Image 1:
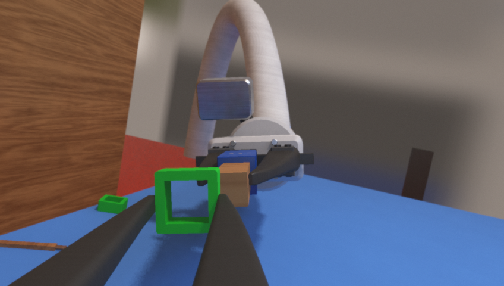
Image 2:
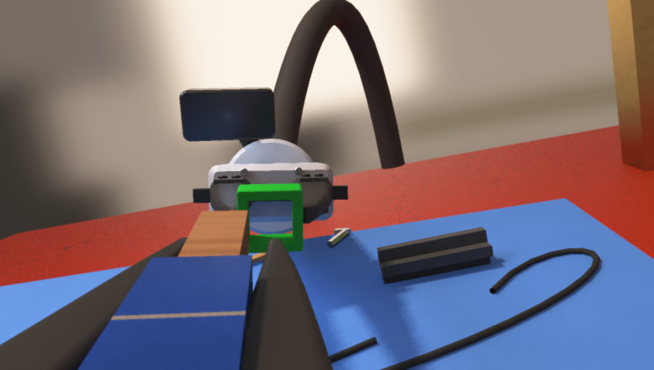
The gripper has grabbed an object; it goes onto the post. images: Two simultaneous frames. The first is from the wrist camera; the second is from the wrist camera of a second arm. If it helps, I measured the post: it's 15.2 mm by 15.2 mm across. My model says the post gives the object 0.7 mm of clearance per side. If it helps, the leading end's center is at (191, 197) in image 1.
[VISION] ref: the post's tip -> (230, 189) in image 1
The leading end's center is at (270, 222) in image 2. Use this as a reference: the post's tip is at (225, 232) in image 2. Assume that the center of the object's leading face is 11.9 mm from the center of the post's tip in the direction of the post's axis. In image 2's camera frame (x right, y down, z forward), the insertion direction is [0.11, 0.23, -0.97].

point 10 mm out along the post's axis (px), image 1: (228, 193)
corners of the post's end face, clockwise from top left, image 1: (212, 173), (247, 172), (248, 206), (213, 207)
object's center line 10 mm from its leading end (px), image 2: (270, 214)
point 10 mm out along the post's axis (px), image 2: (228, 223)
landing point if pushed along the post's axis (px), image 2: (270, 232)
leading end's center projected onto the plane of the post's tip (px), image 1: (196, 192)
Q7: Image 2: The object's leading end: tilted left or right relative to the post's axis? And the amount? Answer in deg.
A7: 0°
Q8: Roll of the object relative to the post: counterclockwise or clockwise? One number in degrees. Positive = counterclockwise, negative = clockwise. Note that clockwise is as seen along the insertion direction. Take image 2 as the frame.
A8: -1
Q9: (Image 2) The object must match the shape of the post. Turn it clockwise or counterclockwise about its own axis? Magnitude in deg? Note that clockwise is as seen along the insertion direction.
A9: 1° counterclockwise
